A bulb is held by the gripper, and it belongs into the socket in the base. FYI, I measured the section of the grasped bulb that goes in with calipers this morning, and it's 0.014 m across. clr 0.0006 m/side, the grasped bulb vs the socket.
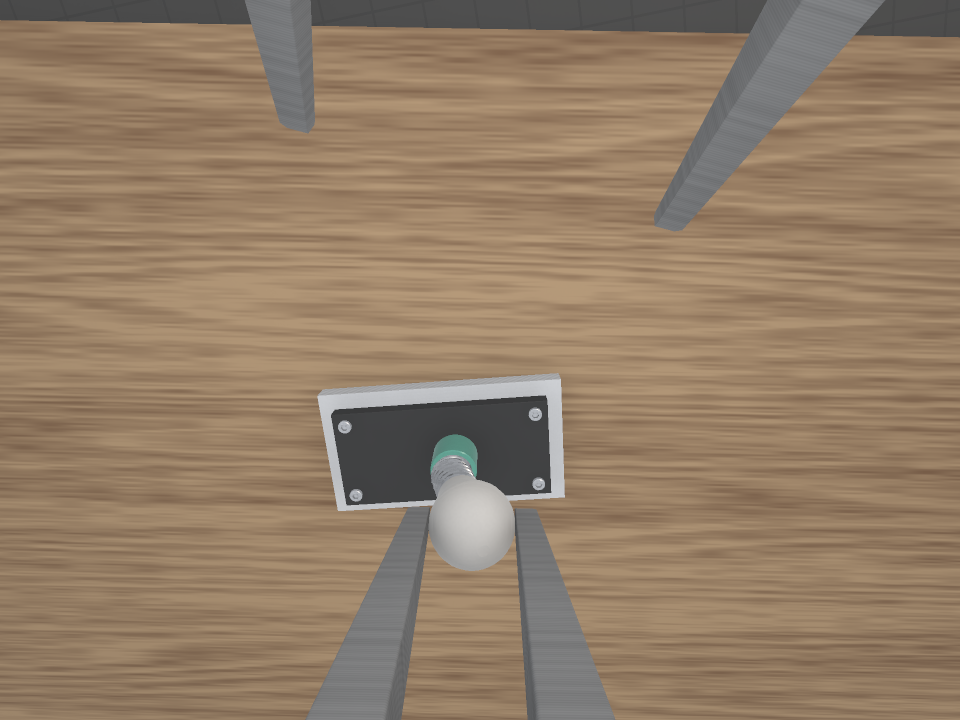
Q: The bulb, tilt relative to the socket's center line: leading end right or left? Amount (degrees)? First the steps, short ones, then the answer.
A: Leading end at (450, 473)
30 mm back along its center line: (472, 524)
If it were straight, that would be at (443, 526)
The difference has a component of 28.8 px right
At about 3.53 px/mm, that's 28.8 / 3.53 = 8.2 mm
Its rear end leans asin(8.2 / 30) = 16° that way, so its leading end points left
=> left, 16°
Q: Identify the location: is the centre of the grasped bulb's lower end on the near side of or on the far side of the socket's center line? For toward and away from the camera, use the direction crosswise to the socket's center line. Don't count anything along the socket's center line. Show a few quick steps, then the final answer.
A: Leading end at (450, 473), socket at (453, 471)
Gap along the axis ≈ 31.2 mm
Pushed straight in, it lands at (455, 433)
Its miss has a component of 37.9 px to the near side
Scale that way ≈ 2.25 px/mm
Offset = 37.9 / 2.25 = 16.8 mm
=> near side
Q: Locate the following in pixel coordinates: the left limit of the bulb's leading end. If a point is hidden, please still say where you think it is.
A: (430, 473)
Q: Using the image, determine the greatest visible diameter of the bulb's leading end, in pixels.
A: 40 px
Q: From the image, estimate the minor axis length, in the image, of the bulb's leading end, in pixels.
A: 34 px
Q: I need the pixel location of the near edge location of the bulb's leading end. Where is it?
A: (452, 455)
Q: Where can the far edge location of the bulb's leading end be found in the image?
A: (448, 490)
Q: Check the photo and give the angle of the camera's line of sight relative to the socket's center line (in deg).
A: 29°
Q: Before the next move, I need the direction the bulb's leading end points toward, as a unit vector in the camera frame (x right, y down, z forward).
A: [-0.26, -0.29, 0.92]
